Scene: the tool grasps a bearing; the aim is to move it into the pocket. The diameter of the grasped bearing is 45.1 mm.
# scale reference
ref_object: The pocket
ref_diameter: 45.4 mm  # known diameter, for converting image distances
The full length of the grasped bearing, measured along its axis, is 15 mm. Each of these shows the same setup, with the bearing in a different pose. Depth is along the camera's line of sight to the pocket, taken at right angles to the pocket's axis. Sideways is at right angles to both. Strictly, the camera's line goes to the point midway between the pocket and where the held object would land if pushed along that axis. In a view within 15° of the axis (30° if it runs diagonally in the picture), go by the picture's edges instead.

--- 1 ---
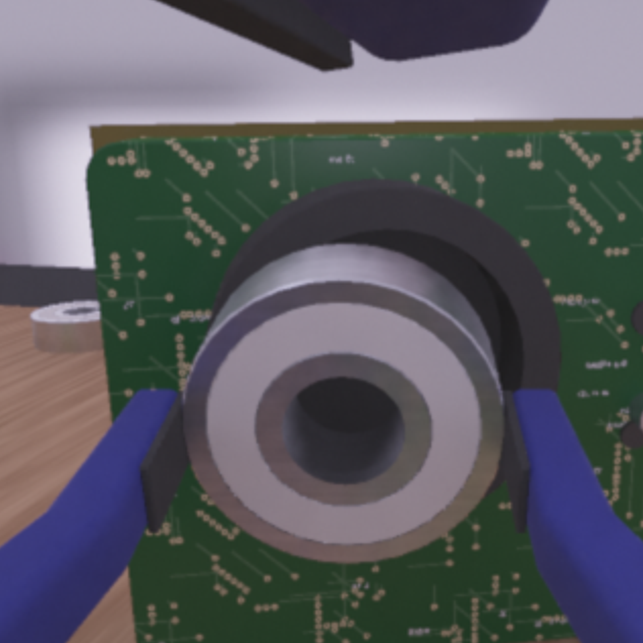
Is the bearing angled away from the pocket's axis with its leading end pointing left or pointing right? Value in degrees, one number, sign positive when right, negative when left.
11

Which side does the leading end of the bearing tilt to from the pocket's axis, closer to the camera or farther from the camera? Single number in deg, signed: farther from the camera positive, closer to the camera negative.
-5
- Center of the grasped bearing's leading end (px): (349, 384)
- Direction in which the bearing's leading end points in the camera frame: [0.00, -0.41, 0.91]
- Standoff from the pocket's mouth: 5.4 mm

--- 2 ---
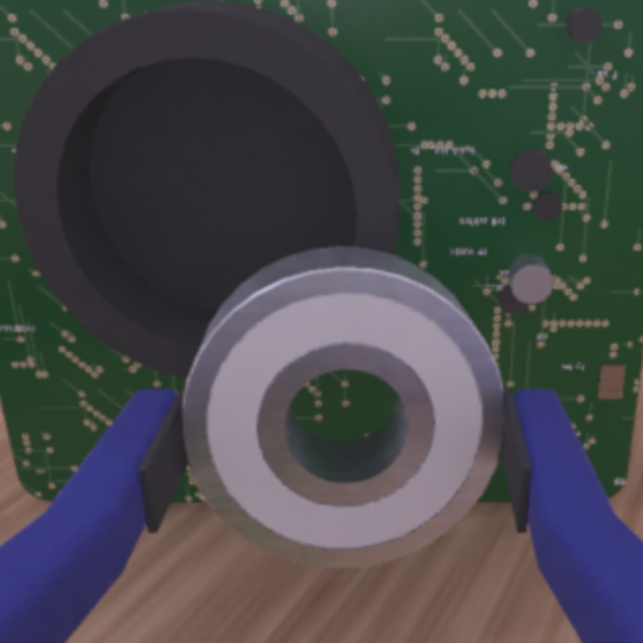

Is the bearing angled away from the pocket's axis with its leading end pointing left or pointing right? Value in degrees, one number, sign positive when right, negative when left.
-3

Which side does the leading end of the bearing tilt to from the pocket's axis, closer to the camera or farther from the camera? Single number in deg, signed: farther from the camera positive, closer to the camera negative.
10
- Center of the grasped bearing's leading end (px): (342, 390)
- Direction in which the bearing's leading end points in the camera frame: [-0.10, -0.31, 0.95]
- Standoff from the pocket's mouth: 9.7 mm

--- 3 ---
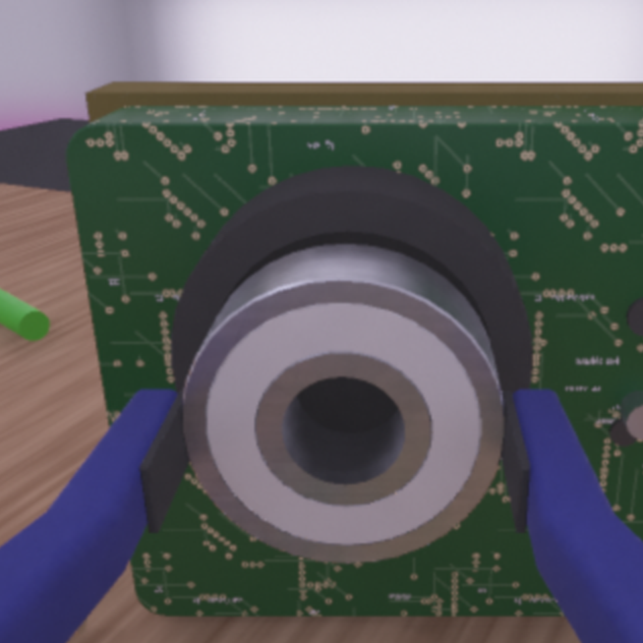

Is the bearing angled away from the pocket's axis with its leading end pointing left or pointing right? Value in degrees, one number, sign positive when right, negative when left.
0

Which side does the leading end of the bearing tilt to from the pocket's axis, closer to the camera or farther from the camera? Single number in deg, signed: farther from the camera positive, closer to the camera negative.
0
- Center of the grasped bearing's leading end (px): (349, 384)
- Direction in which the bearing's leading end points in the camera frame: [0.00, -0.41, 0.91]
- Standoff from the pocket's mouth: 6.0 mm

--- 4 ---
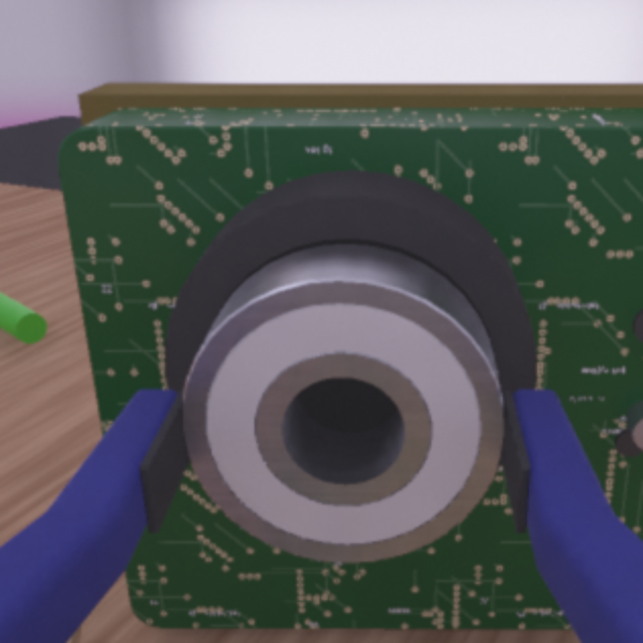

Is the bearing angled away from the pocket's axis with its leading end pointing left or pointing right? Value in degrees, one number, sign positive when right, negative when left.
0

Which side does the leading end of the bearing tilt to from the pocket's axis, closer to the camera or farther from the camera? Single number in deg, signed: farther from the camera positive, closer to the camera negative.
0
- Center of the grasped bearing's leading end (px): (350, 384)
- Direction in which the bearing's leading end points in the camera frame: [0.01, -0.42, 0.91]
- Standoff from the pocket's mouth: 1.9 mm

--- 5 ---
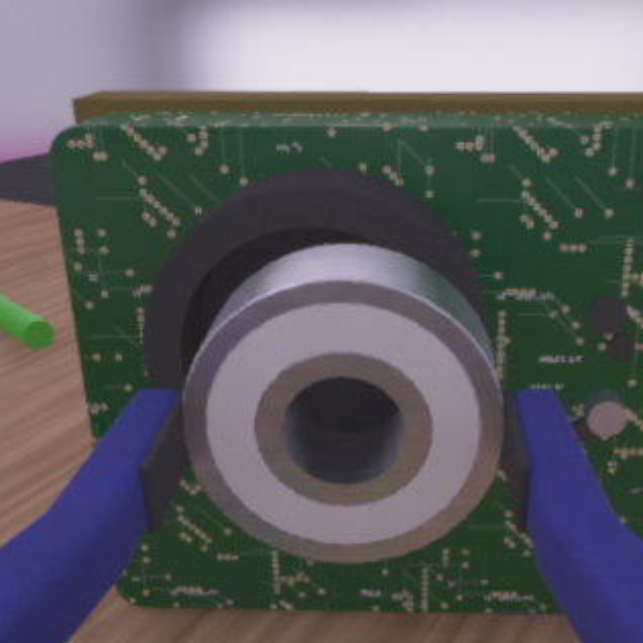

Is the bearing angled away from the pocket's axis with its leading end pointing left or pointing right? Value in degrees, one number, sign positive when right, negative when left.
-2

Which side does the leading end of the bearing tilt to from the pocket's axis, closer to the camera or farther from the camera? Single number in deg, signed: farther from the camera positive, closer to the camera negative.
-1
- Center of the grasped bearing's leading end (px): (349, 384)
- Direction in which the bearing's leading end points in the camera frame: [0.00, -0.41, 0.91]
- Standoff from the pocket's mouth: 11.4 mm

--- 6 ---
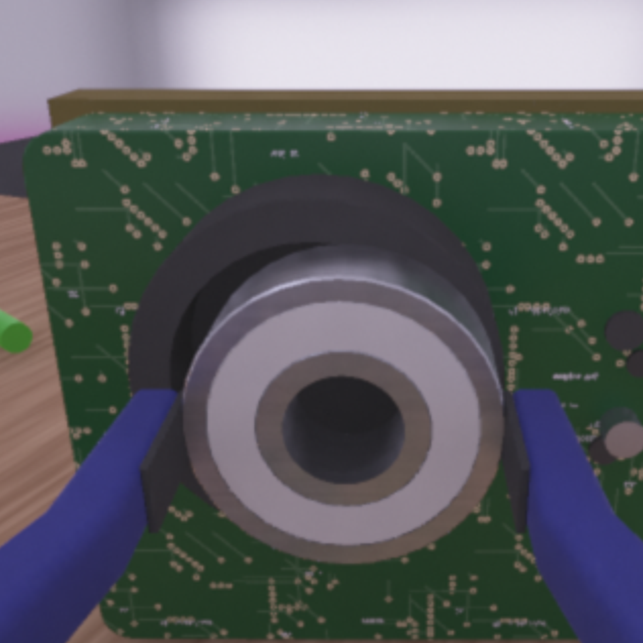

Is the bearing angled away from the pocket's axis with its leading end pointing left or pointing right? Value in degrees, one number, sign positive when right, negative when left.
0

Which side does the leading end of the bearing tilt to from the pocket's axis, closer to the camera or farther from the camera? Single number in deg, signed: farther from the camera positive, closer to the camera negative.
0
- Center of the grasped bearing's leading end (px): (350, 385)
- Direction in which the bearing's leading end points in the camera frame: [0.00, -0.40, 0.92]
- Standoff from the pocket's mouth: 0.1 mm

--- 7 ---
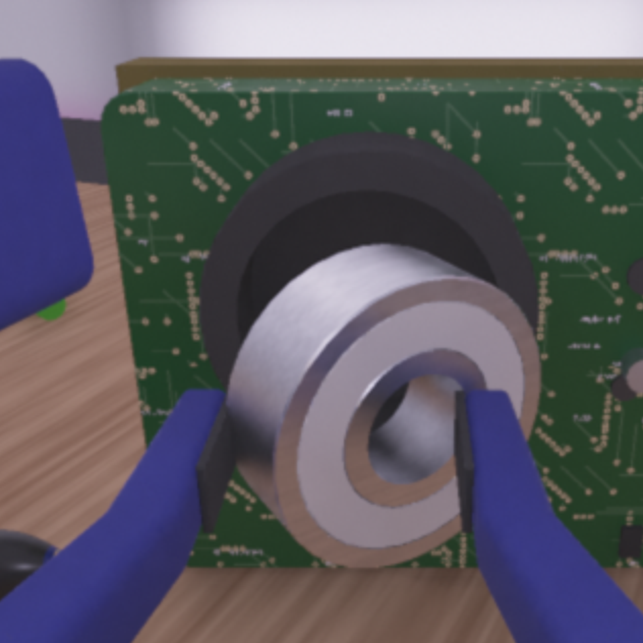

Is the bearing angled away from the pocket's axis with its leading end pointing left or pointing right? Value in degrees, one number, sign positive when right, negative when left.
-33
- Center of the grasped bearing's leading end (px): (364, 387)
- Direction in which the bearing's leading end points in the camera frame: [-0.55, -0.38, 0.74]
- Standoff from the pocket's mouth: 19.3 mm

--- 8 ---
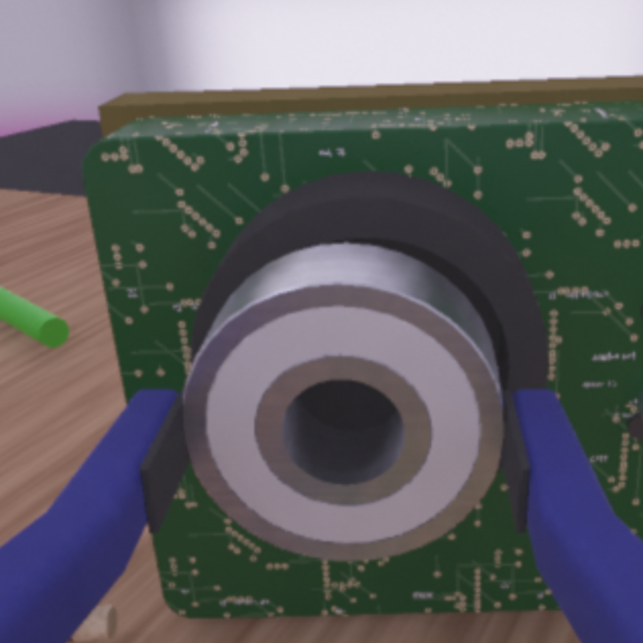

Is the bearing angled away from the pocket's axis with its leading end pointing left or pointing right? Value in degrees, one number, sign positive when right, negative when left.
0

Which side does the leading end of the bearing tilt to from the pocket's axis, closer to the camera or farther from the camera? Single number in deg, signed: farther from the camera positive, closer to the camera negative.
-1
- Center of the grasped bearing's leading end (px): (350, 383)
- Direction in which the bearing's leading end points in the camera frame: [0.01, -0.45, 0.90]
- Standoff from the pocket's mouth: 7.2 mm
